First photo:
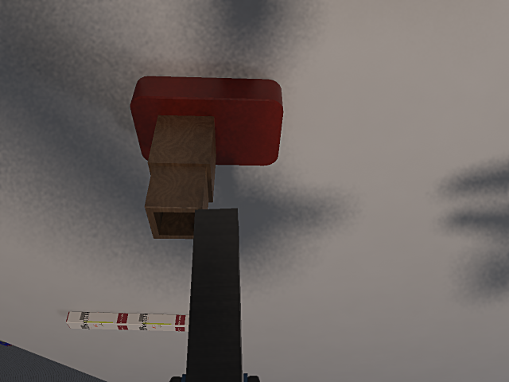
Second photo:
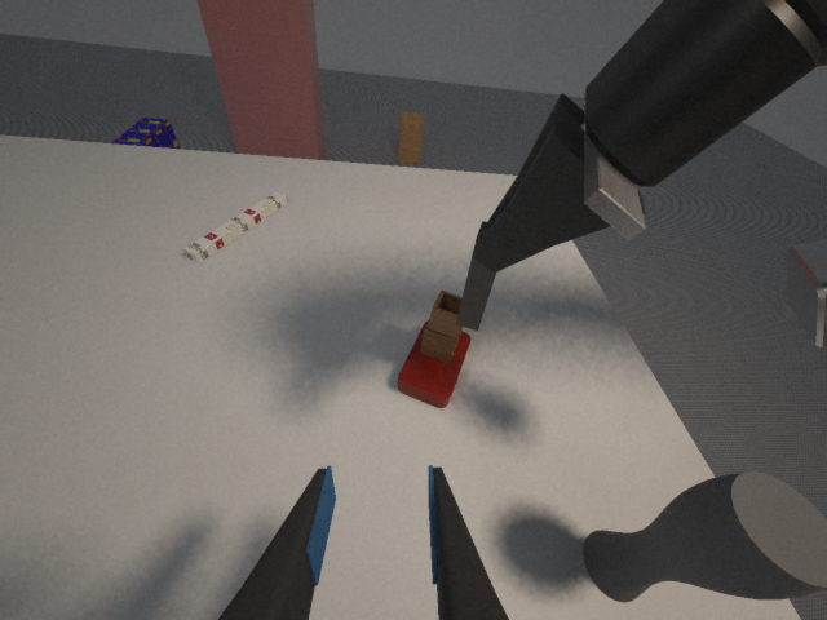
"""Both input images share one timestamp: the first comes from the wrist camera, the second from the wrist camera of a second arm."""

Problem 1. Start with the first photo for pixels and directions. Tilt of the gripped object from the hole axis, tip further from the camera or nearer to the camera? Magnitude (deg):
nearer, 2 degrees
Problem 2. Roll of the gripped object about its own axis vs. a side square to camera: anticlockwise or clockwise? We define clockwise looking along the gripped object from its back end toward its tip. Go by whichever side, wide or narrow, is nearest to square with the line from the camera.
anticlockwise
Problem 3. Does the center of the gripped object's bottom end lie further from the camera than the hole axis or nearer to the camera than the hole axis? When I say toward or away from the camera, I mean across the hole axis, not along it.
nearer
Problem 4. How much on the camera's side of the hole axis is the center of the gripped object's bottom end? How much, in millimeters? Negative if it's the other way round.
20.1
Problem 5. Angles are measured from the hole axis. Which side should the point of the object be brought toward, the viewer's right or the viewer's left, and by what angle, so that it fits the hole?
The viewer's right, 2°
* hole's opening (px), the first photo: [176, 224]
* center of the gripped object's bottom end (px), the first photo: [217, 220]
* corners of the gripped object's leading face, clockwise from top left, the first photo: [195, 209], [237, 208], [239, 230], [199, 231]
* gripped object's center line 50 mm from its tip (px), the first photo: [216, 353]
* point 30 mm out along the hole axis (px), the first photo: [167, 287]
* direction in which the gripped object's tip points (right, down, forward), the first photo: [-0.04, -0.80, 0.60]
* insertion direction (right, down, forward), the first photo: [-0.01, -0.77, 0.64]
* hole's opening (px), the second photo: [451, 303]
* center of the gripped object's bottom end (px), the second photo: [469, 319]
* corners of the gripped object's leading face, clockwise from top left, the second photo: [461, 308], [482, 315], [477, 331], [455, 324]
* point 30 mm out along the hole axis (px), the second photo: [459, 275]
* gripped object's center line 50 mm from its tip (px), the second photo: [483, 267]
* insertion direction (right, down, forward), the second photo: [-0.11, 0.67, 0.74]
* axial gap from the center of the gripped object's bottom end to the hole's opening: 10.3 mm
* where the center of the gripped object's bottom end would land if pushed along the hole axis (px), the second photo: [466, 328]
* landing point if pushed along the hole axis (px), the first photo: [219, 199]
